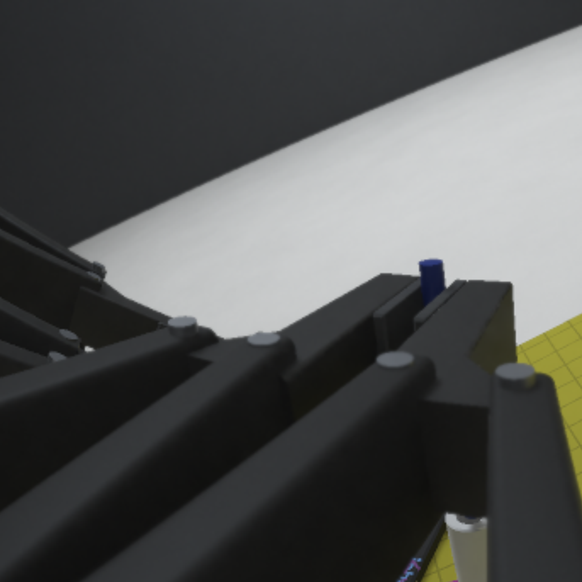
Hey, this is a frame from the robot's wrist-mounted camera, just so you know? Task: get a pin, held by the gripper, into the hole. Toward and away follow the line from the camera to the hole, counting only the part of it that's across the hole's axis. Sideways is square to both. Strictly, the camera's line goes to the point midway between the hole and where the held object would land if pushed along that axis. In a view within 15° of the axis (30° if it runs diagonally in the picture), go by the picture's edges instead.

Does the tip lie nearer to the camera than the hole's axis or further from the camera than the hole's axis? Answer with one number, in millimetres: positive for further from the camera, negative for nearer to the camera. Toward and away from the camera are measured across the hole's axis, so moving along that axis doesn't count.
-3
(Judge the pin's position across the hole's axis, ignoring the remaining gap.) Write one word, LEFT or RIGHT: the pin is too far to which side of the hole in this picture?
RIGHT
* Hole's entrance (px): (469, 516)
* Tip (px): (472, 517)
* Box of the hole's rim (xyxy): [456, 508, 482, 523]
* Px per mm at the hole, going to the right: 4.6
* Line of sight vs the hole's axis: 52°
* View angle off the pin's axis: 53°
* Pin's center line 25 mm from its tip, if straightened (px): (458, 418)
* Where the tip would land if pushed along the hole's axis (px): (474, 524)
